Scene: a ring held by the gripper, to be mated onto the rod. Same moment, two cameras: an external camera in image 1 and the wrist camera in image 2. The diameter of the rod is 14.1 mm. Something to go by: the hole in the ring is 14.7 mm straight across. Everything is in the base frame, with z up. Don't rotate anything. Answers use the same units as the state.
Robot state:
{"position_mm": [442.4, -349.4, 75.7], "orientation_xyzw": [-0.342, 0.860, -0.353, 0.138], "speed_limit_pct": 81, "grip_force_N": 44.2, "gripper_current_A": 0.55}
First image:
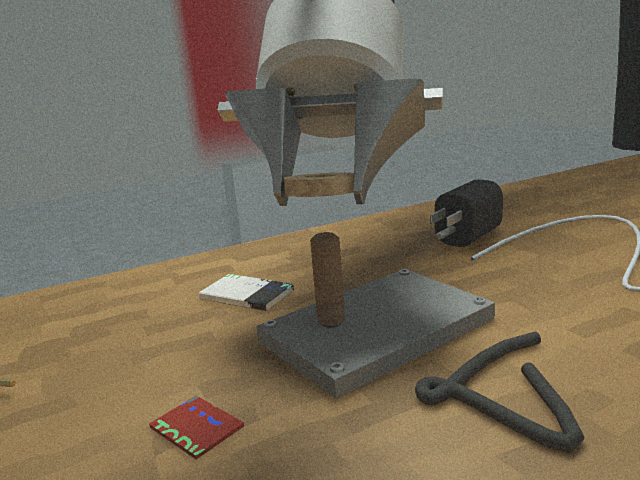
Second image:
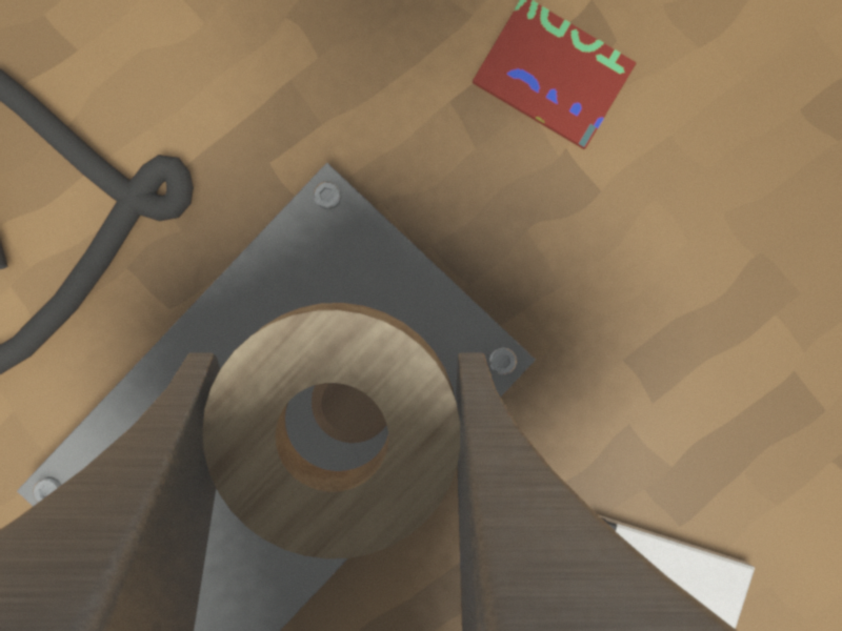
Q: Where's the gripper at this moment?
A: [442.4, -349.4, 75.7]
